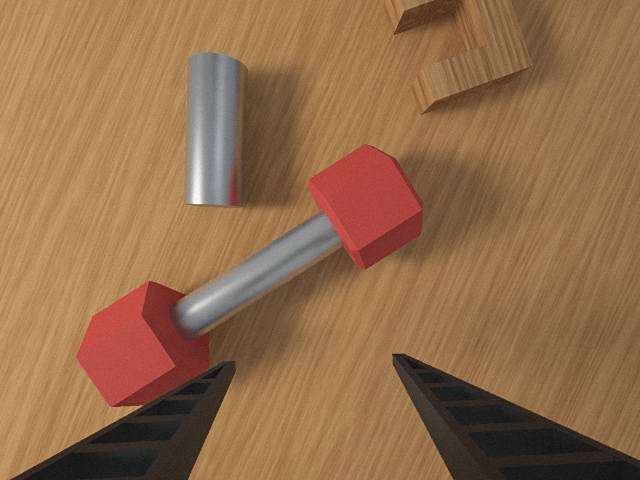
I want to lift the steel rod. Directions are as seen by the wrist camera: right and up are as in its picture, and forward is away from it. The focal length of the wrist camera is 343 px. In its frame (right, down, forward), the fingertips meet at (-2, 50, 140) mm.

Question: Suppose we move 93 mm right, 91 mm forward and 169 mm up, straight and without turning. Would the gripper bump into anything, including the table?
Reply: Yes.

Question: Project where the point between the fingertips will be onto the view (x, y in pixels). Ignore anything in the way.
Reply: (454, 63)

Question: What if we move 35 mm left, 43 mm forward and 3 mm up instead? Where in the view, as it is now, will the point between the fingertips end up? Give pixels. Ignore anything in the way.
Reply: (251, 327)

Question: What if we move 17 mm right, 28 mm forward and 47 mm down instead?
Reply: (350, 438)

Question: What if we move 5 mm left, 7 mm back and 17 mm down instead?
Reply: (302, 413)

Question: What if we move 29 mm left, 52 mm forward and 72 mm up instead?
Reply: (263, 200)
